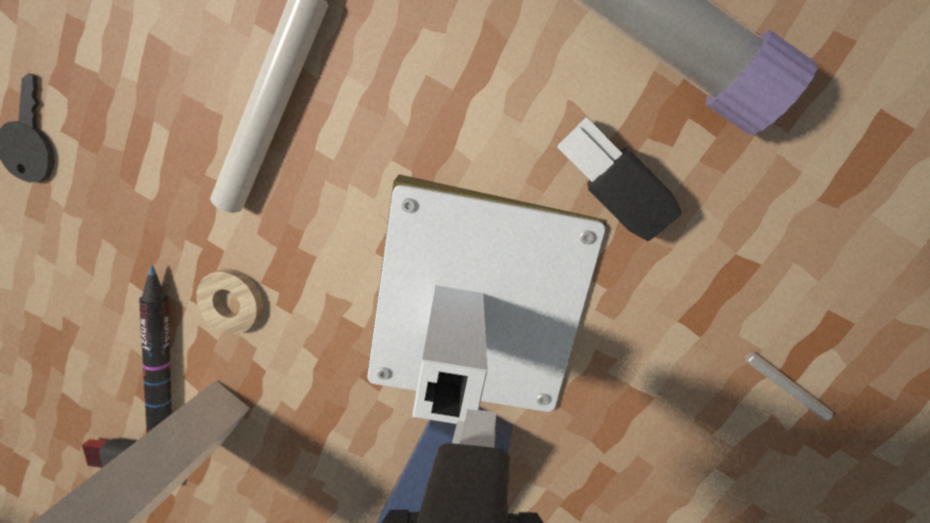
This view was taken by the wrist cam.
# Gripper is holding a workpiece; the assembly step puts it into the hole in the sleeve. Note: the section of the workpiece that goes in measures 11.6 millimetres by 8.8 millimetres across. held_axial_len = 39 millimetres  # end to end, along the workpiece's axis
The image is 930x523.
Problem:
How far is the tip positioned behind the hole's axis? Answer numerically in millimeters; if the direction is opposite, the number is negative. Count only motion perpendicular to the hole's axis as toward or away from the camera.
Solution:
3.1

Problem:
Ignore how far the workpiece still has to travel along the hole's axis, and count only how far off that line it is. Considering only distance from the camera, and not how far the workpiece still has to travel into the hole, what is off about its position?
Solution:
It is too far from the camera

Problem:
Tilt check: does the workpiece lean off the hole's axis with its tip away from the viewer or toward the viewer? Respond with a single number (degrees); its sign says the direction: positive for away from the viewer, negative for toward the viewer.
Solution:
2

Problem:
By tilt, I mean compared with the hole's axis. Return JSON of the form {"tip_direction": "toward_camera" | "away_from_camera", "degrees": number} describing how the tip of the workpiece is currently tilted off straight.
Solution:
{"tip_direction": "away_from_camera", "degrees": 2}

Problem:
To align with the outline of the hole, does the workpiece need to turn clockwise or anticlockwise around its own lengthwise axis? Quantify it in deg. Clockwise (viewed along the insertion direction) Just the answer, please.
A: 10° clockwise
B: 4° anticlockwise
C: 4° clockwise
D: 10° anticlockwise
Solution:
A

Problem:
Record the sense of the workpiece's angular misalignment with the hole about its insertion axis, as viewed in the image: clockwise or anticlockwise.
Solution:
anticlockwise

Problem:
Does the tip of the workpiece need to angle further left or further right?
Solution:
Further left

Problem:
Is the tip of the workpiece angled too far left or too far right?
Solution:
Too far right
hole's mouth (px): [449, 394]
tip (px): [481, 431]
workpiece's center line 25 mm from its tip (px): [466, 515]
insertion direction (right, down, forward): [0.01, -0.33, 0.94]
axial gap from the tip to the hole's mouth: 9.8 mm
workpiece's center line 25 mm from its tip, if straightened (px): [484, 519]
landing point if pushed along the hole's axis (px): [480, 406]
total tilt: 8°
